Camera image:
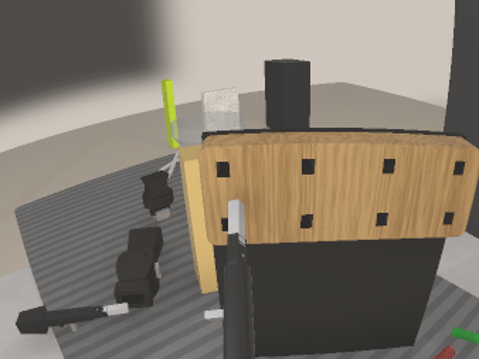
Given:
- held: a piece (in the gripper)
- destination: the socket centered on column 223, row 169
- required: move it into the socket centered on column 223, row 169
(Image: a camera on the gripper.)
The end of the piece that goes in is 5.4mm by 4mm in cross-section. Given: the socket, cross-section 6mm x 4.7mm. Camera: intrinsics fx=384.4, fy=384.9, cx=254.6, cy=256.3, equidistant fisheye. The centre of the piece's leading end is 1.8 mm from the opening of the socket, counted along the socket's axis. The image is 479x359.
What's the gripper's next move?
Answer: Swing the piece's rear end 5 degrees left and 34 degrees closer to the camera, pivoting on its leading end. Twist it 21 degrees clockwise, as seen from its rear end. Shift the piece 6.1 mm left and 12.0 mm closer to the camera. Then push it straight in.
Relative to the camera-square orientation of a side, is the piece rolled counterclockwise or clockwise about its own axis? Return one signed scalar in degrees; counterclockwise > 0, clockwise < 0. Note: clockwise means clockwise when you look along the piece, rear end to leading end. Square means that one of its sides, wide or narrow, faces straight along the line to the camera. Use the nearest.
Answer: 25
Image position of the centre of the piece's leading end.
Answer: x=236, y=203
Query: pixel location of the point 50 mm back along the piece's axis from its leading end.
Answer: x=238, y=340
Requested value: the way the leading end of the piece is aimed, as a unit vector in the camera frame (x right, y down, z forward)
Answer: [-0.03, -0.93, 0.35]
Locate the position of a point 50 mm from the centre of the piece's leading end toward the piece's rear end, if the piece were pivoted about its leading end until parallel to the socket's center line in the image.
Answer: x=231, y=290
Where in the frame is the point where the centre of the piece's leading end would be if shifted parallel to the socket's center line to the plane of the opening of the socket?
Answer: x=236, y=200
